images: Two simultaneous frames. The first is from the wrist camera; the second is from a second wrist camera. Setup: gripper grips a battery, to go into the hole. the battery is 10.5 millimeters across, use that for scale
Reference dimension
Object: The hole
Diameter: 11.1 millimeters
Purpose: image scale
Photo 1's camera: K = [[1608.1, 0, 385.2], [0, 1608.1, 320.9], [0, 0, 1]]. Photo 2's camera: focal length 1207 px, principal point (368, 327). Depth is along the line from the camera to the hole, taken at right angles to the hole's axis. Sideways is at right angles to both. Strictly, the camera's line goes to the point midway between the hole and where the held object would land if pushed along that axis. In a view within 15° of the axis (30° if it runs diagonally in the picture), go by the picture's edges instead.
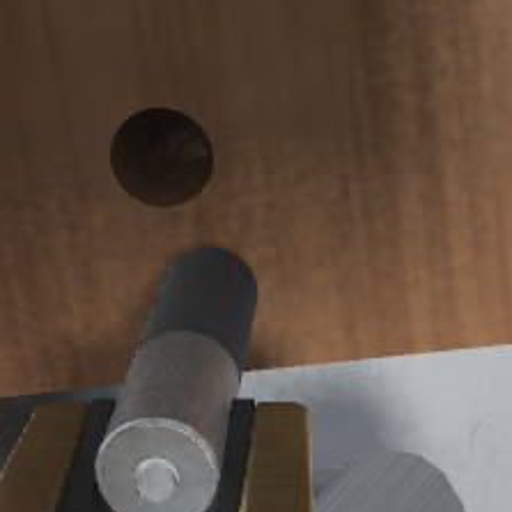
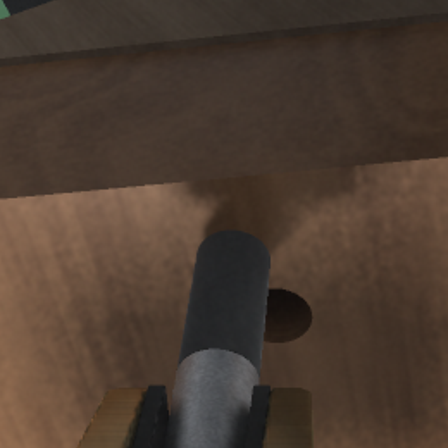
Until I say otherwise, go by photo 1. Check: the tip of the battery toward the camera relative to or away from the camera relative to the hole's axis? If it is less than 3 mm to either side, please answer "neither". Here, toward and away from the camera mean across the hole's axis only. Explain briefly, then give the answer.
Photo 1: leading end at (210, 291), hole at (161, 158)
Photo 2: leading end at (233, 257), hole at (275, 316)
Let g be the gap along the axis, d the offset away from photo 1's camera, and s the offset to the right in photo 1
s ≈ 9.8 mm
In photo 1 it looks 10.8 mm out along the axis: 0.3 g + 0.95 d - 0.09 s = 10.8
In photo 2 it looks -7.8 mm out along the axis: 0.67 g - 0.72 d - 0.19 s = -7.8
Solving: g = 3.2 mm, d = 11.3 mm
Final answer: Away
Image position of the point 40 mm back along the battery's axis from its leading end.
(163, 454)
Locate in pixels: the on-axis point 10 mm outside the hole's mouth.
(148, 185)
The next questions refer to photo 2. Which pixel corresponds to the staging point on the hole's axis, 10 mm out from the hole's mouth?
(271, 361)
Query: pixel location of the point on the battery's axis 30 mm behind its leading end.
(213, 410)
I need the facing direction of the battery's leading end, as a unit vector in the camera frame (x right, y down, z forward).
[0.00, -0.67, 0.74]
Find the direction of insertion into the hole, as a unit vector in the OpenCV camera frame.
[0.00, -0.67, 0.74]
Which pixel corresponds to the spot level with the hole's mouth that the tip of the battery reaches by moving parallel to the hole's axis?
(235, 243)
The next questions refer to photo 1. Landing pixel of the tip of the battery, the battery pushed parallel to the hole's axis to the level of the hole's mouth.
(213, 280)
